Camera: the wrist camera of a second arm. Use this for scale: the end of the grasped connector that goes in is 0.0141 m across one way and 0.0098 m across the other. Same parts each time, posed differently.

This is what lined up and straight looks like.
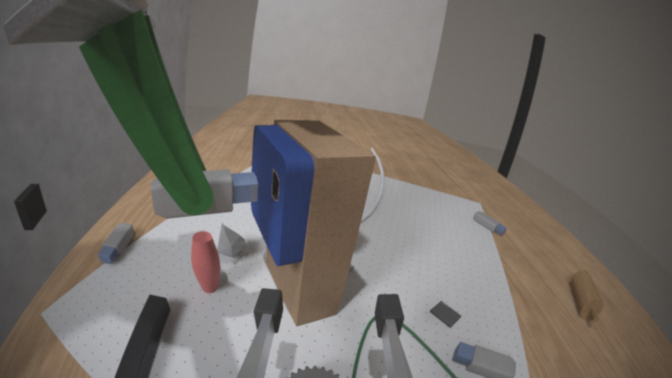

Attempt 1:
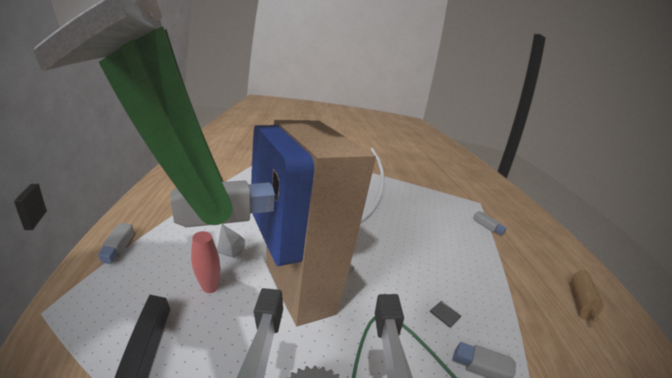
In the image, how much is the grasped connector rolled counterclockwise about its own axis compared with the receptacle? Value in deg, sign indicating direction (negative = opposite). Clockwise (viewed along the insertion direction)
0
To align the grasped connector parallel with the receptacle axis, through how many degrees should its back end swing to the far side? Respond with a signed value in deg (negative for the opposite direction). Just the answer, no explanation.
-1
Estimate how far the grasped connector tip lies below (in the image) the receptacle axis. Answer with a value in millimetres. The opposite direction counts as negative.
6.1
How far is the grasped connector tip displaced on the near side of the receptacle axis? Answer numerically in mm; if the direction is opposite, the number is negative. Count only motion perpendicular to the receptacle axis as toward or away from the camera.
-2.8
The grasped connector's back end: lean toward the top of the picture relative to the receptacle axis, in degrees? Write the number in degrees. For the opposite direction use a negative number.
1
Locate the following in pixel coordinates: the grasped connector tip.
(272, 198)
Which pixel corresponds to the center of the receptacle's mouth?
(275, 186)
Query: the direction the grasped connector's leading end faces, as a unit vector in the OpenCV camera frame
[0.88, -0.07, 0.46]

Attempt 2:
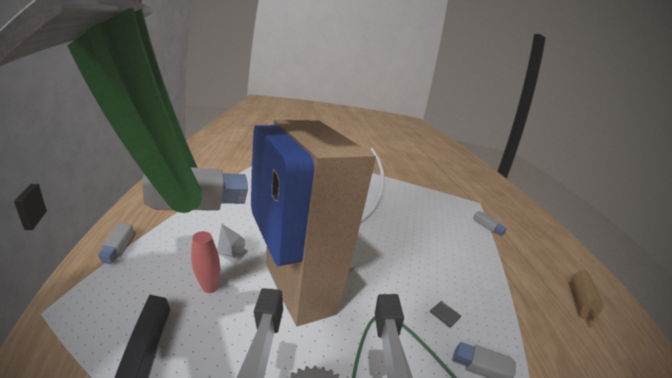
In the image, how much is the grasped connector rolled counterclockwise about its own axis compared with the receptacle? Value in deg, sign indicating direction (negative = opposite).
-12
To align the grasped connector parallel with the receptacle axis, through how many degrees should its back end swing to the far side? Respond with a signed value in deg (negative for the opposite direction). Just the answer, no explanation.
4
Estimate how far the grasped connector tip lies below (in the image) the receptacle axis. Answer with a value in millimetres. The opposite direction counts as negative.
0.7
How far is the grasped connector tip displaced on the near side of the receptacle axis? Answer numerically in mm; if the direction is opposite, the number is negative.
-4.0
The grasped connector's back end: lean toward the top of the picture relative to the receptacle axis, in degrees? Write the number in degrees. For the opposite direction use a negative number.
6
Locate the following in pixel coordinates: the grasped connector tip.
(244, 190)
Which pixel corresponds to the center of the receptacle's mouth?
(275, 186)
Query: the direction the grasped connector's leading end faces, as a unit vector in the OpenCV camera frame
[0.84, 0.02, 0.54]

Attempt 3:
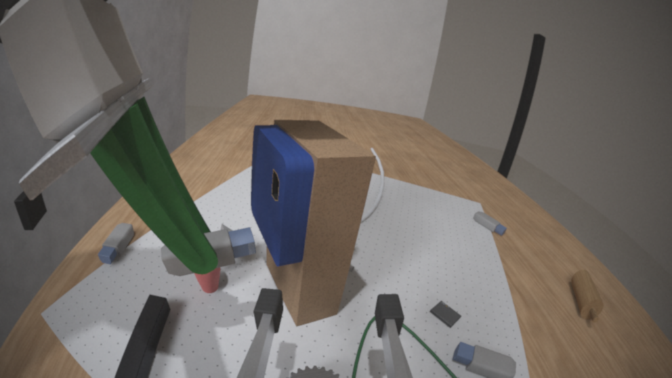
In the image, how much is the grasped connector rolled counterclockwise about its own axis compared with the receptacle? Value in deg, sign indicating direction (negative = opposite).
-8
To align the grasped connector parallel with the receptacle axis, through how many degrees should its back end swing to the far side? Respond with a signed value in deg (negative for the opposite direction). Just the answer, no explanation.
-4
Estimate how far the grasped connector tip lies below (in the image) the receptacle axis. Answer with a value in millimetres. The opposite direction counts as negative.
28.1
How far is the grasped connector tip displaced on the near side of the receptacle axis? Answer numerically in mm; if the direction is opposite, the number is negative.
-18.1
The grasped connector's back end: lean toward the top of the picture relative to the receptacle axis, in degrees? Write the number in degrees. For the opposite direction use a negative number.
-5
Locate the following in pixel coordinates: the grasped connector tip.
(253, 241)
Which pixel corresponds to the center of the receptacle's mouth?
(275, 186)
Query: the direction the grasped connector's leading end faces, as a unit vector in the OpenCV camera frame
[0.88, -0.18, 0.43]

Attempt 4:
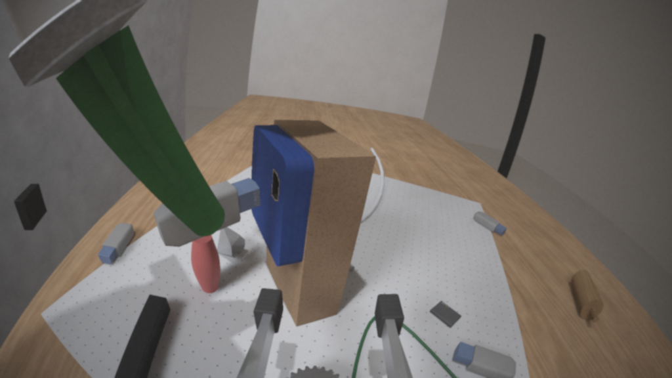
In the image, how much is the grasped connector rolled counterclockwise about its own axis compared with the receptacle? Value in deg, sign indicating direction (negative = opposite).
1
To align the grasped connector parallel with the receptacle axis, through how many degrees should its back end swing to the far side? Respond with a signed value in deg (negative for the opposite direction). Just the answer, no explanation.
14
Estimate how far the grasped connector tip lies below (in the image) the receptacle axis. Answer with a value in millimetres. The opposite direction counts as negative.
2.4
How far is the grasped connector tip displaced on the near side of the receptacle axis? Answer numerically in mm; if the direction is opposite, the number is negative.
-1.2
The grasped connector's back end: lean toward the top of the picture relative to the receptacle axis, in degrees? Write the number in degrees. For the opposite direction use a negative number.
-13
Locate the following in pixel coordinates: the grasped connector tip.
(255, 193)
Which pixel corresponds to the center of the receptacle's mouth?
(275, 186)
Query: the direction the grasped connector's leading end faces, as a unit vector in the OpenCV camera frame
[0.68, -0.30, 0.67]

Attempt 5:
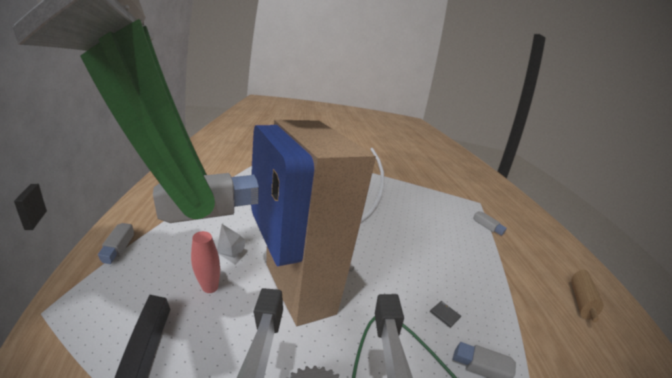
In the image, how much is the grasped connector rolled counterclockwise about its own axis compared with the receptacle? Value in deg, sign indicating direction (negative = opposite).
-1
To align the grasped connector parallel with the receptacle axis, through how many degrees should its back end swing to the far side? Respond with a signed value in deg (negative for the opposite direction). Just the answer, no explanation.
0
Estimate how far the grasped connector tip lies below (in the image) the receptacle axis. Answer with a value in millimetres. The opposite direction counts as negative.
1.3
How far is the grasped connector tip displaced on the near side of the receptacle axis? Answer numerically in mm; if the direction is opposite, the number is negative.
-2.0
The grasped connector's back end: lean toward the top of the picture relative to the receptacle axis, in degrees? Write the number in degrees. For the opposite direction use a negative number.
-2
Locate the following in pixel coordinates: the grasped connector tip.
(256, 190)
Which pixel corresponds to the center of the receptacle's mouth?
(275, 186)
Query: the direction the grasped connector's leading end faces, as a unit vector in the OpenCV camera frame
[0.87, -0.11, 0.48]

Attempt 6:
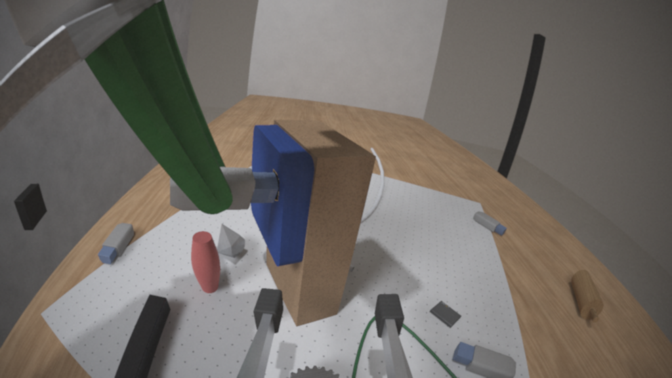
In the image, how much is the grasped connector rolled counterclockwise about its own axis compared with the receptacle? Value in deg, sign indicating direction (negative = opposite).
-17
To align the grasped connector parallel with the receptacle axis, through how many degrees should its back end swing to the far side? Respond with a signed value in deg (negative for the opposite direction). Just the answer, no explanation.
5
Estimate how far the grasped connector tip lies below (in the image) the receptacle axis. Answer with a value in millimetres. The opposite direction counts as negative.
1.3
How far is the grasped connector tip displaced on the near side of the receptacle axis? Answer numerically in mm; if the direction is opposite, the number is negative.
2.0
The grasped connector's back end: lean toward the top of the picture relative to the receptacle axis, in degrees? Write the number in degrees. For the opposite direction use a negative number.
5
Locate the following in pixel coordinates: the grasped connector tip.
(273, 189)
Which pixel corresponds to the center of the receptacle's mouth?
(275, 186)
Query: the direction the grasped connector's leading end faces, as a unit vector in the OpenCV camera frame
[0.83, 0.00, 0.56]

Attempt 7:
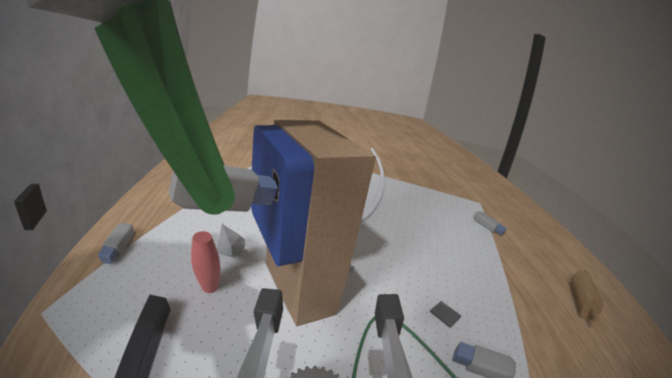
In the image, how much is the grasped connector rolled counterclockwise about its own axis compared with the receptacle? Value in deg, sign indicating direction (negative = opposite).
0
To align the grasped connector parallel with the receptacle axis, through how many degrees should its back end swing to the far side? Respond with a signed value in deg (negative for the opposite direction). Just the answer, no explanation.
19
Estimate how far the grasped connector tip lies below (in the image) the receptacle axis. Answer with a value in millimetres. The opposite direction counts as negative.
2.9
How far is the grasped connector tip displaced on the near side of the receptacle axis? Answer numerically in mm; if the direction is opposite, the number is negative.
-1.9
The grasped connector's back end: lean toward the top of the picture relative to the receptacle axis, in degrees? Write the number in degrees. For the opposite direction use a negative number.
9
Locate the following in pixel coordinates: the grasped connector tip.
(270, 192)
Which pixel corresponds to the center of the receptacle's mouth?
(275, 186)
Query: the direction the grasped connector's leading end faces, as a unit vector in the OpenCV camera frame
[0.67, 0.08, 0.74]
